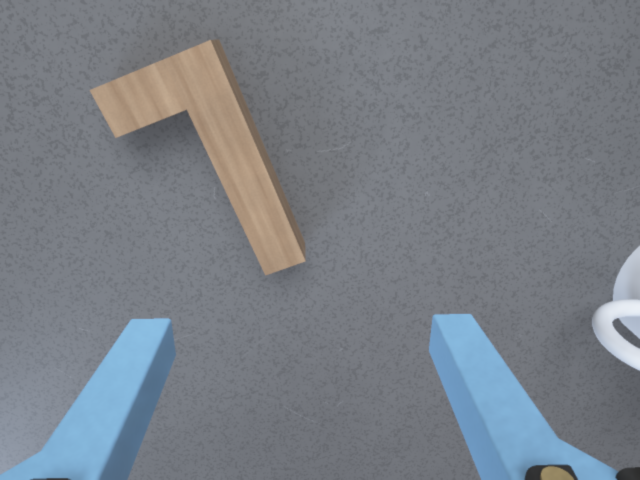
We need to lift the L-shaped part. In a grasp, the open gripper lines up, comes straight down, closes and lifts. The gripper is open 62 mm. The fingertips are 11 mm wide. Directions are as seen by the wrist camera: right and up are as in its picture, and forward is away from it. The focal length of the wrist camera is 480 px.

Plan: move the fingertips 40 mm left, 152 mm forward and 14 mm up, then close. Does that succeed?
No.

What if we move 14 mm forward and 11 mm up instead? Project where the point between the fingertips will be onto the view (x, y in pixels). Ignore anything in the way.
[305, 285]

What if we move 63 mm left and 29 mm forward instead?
[97, 316]

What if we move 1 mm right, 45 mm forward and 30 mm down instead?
[311, 398]
